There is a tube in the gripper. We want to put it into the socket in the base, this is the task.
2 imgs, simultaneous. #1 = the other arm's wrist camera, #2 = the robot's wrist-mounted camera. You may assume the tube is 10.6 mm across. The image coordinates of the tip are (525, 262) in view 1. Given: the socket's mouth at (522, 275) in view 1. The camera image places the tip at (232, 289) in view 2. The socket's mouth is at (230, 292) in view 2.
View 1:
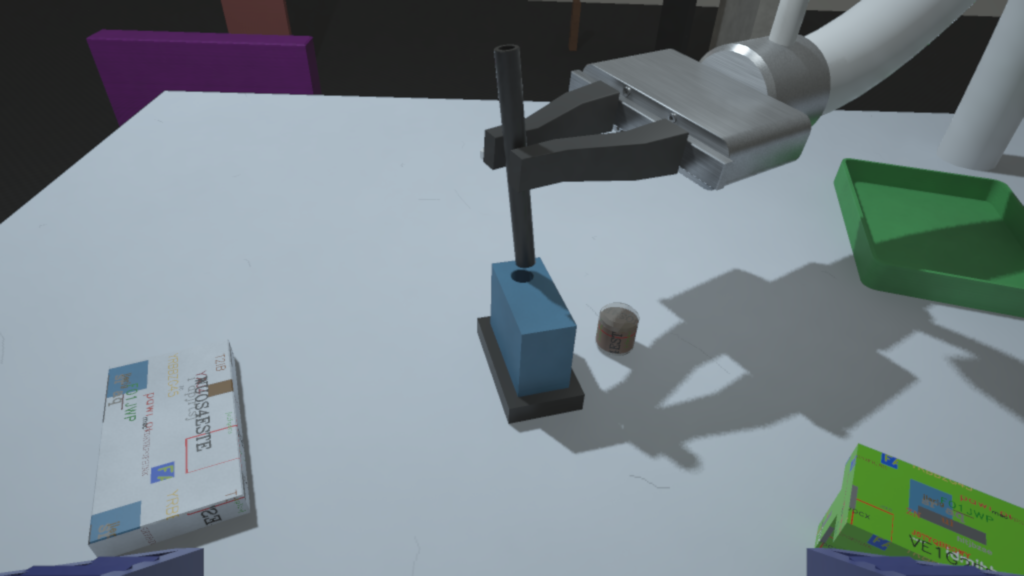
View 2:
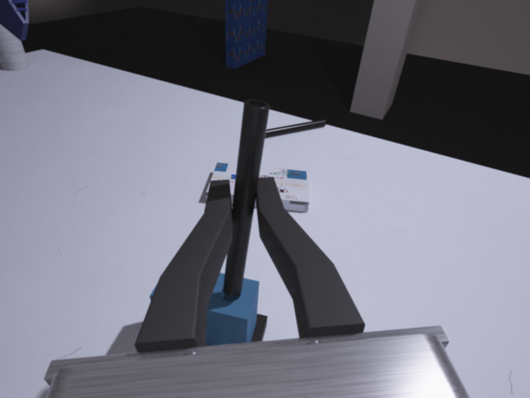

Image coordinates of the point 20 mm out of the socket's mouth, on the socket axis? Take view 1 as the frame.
(523, 243)
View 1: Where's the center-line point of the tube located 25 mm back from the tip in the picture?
(521, 220)
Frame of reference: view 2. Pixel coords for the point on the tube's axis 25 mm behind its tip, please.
(236, 255)
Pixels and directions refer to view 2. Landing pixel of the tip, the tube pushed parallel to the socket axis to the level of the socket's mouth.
(232, 296)
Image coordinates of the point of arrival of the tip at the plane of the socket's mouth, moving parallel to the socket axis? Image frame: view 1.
(524, 273)
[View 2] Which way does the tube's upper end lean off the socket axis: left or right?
right
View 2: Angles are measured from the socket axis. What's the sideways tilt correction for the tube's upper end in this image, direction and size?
Left, 5°
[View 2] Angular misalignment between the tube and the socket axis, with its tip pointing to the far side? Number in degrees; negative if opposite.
-5
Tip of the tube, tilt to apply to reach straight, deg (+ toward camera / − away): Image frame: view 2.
-5°
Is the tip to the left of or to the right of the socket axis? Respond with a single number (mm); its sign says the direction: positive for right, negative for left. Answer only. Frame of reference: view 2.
1
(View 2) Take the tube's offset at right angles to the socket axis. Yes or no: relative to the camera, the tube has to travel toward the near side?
No
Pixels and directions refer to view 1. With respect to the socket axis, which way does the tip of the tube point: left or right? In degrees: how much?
right, 7°
